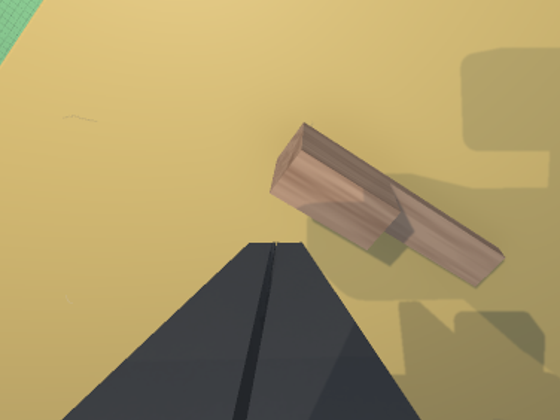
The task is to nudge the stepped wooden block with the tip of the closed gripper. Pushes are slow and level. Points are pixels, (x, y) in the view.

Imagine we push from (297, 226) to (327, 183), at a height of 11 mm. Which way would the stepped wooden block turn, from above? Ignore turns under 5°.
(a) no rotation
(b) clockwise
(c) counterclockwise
b
